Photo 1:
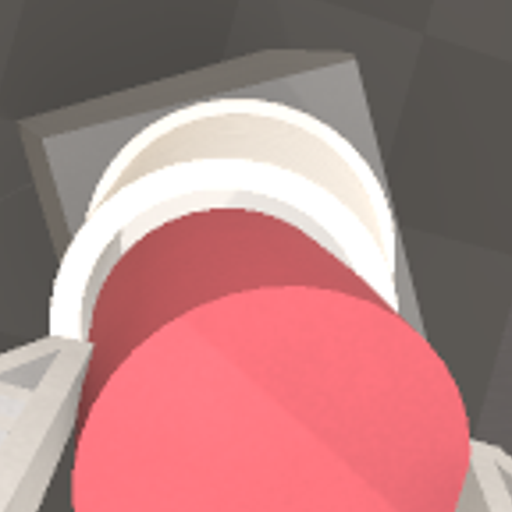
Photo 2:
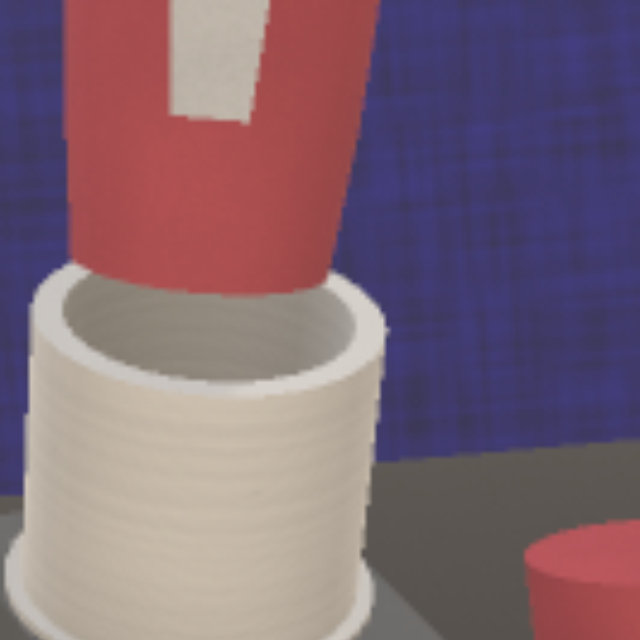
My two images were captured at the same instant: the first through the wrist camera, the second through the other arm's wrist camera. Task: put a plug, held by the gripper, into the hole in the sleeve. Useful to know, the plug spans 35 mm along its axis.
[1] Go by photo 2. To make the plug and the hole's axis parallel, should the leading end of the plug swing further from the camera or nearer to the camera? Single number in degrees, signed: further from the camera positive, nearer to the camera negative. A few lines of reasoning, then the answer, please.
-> If it were straight, the plug would be seen about 66° from end-on
It's seen about 78° from end-on
Its tail end leans 78 - 66 = 12° further from the camera, so its leading end points nearer to the camera
=> +12
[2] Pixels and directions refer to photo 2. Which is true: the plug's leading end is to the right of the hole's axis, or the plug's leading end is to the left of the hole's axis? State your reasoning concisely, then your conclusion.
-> Leading end at (199, 264), hole at (209, 314)
Gap along the axis ≈ 6.4 mm
Pushed straight in, it lands at (195, 314)
Its miss has a component of 13.5 px to the left
Scale that way ≈ 8.51 px/mm
Offset = 13.5 / 8.51 = 1.6 mm
=> left
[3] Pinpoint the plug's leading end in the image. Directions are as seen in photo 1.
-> (222, 333)
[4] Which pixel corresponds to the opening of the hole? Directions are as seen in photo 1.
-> (224, 329)
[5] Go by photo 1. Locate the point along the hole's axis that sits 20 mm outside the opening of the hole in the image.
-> (212, 388)
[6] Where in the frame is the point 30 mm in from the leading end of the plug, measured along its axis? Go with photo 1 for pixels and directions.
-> (268, 452)
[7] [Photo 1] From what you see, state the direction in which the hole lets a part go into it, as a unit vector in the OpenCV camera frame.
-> [0.01, -0.18, 0.98]
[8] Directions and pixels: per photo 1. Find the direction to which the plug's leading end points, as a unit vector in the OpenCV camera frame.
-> [-0.19, -0.23, 0.95]
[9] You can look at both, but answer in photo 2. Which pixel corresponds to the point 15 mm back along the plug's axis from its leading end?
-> (210, 137)
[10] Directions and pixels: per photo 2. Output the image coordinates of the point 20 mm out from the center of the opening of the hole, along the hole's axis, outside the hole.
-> (221, 156)
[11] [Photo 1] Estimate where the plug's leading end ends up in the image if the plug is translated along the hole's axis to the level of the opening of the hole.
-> (225, 316)
